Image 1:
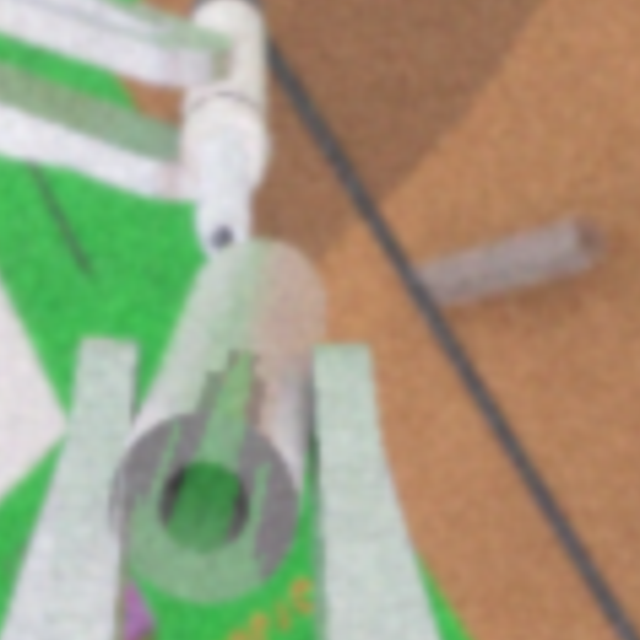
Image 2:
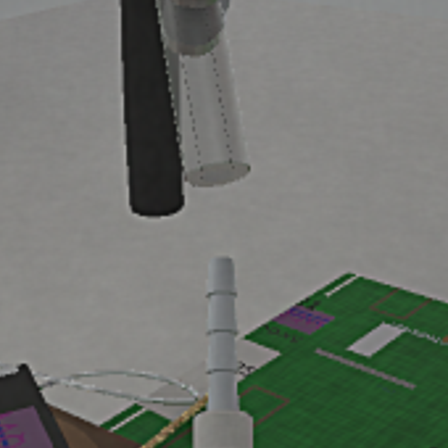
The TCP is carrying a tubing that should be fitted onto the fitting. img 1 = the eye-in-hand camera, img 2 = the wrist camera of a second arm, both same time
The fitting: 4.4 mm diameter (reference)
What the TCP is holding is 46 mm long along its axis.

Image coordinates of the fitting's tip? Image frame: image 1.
[222, 239]
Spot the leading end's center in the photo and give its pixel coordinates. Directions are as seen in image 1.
[259, 305]
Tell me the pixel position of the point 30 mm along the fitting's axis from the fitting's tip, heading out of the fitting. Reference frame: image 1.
[220, 397]
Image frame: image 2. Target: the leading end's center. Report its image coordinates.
[217, 175]
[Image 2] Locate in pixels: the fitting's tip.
[221, 260]
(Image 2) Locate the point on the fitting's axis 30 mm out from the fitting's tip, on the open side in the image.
[219, 73]
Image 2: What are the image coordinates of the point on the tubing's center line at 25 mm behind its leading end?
[192, 25]
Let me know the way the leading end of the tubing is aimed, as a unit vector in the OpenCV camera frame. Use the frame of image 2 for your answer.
[0.15, 0.94, -0.30]
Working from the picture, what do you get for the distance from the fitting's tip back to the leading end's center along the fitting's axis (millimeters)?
14.3 mm
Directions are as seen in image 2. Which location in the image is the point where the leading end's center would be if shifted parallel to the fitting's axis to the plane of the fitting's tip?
[218, 267]
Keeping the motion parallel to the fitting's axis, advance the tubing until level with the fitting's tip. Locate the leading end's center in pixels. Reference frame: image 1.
[257, 237]
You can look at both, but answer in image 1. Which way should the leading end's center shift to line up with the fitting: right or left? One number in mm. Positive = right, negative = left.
-2.7
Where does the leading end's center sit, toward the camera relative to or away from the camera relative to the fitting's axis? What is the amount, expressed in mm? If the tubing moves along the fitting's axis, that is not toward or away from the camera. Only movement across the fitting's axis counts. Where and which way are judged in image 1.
toward, 0.2 mm
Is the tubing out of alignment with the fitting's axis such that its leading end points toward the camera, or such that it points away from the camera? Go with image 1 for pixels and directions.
away
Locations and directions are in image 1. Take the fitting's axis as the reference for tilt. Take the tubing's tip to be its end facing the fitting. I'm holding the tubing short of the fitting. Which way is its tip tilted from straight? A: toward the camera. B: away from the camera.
B
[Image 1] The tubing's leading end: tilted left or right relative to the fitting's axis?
right
